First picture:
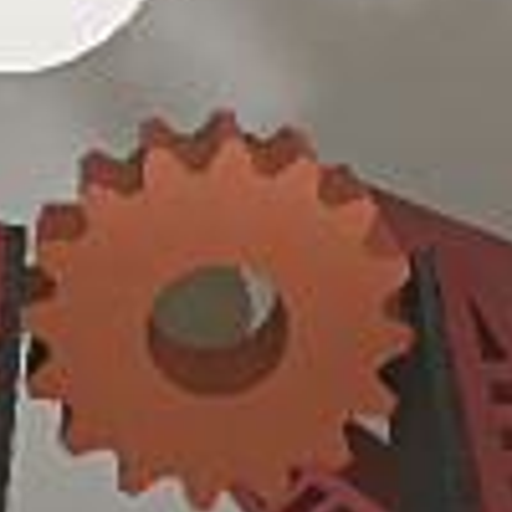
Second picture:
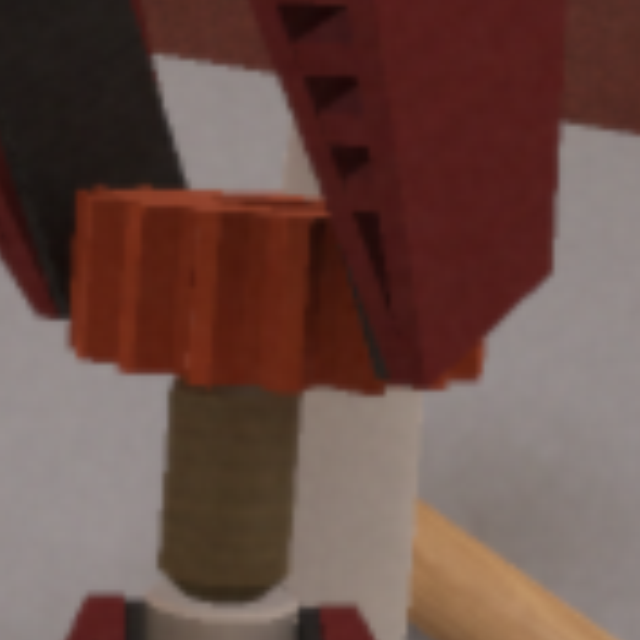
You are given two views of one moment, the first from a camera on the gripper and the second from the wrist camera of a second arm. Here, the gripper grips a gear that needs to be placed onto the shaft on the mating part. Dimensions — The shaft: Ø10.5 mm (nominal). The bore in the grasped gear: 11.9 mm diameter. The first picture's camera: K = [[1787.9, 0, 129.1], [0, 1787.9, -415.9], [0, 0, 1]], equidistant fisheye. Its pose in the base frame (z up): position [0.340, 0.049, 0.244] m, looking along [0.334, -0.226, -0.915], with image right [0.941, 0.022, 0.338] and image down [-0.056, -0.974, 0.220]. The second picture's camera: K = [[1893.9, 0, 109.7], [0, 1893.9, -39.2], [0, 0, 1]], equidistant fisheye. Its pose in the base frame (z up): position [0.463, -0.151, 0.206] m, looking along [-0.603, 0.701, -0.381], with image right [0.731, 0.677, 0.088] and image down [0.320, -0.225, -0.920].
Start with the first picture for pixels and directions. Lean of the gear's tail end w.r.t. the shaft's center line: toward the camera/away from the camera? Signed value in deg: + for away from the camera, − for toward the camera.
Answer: 0
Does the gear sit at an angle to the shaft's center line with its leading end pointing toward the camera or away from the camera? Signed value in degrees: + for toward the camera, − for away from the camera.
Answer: 0
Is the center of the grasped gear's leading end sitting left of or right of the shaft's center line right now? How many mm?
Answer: Right, 1.7 mm
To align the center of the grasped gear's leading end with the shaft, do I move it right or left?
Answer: Left
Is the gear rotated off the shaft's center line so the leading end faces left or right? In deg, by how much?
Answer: 0°
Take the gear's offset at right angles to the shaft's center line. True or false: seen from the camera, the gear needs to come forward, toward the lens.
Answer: False
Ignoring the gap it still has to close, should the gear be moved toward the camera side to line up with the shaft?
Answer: No
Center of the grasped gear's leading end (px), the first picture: (208, 287)
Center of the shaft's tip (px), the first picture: (196, 323)
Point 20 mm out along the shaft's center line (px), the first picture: (209, 400)
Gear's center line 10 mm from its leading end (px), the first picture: (215, 322)
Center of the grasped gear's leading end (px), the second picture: (276, 360)
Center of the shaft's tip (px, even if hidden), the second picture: (238, 363)
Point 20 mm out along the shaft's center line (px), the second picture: (254, 111)
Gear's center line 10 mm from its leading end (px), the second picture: (284, 236)
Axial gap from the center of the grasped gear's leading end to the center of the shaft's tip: 0.1 mm
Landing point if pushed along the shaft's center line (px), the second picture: (275, 362)
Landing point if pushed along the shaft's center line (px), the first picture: (208, 287)
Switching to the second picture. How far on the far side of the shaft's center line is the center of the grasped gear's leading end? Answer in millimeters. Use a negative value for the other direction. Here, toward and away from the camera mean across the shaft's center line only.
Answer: 2.0
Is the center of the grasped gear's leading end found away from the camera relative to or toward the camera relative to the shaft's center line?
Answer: Away
